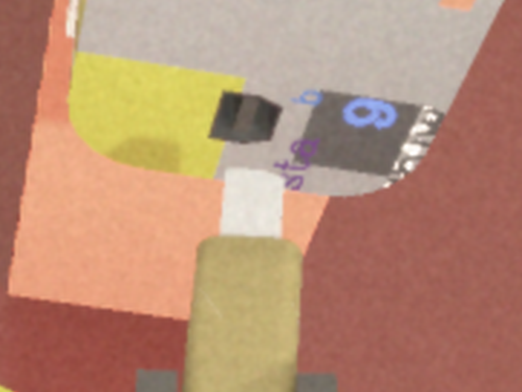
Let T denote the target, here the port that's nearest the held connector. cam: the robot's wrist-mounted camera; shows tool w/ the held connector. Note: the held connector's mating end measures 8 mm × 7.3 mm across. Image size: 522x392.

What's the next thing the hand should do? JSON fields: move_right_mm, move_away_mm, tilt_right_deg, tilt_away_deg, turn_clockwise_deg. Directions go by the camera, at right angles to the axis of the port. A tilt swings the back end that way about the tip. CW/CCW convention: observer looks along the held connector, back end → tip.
{"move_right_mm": -1.2, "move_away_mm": 4.8, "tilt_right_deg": 3, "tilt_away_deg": 4, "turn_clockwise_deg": 12}
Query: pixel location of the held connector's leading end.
x=254, y=191
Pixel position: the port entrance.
x=246, y=119
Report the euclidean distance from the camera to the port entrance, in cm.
20.9 cm
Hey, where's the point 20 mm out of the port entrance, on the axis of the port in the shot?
x=243, y=235
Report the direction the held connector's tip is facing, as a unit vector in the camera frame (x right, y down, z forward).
[0.11, -0.84, 0.54]
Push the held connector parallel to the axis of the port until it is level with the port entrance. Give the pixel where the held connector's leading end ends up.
x=255, y=93
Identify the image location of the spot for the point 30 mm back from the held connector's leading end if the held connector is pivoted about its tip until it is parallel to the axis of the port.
x=251, y=389
